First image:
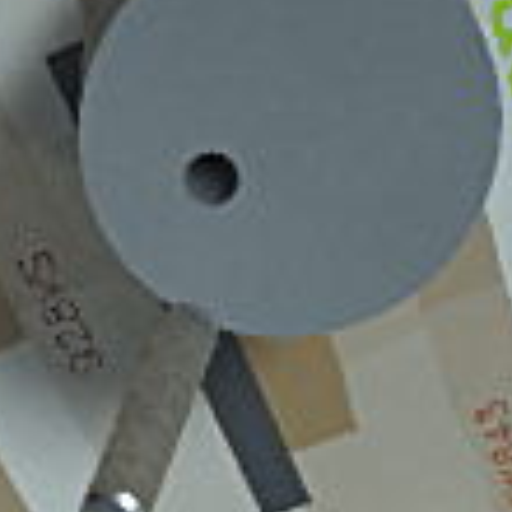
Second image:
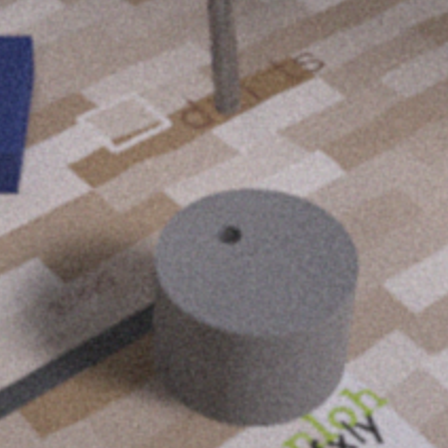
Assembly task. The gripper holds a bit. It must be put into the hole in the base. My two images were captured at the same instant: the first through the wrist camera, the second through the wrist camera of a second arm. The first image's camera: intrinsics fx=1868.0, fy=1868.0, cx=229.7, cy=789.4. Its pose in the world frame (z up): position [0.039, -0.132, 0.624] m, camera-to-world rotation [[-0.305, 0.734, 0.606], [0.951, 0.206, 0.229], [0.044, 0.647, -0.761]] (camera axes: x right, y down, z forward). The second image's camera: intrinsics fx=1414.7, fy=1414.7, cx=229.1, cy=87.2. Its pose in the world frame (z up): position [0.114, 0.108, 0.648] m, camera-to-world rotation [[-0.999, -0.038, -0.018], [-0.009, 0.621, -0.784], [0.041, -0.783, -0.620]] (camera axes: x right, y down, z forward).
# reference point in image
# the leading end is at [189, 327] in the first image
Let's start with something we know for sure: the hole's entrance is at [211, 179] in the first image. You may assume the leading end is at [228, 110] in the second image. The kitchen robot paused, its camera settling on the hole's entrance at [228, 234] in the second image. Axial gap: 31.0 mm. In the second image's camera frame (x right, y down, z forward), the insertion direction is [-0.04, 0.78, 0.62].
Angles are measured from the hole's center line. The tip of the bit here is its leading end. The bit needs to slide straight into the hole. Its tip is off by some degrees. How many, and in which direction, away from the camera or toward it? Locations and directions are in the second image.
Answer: 11 degrees, toward the camera.
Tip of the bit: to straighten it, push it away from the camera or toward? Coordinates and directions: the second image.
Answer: Away
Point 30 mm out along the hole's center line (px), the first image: [223, 316]
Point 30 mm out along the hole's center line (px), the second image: [234, 123]
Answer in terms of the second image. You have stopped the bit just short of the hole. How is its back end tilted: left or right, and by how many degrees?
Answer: Left, 6°
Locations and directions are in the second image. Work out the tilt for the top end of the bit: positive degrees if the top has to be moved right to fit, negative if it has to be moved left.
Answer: +6°
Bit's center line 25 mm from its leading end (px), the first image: [127, 483]
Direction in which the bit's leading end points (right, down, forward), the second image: [0.06, 0.89, 0.45]
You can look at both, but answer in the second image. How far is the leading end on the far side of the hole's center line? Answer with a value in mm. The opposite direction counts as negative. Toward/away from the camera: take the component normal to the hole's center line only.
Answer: +2.7
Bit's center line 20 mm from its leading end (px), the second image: [221, 16]
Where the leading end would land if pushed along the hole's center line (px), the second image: [222, 224]
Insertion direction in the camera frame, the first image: [-0.04, -0.65, 0.76]
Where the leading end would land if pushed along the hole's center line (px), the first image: [180, 185]
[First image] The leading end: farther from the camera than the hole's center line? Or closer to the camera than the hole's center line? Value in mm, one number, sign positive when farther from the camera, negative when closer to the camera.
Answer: +0.3
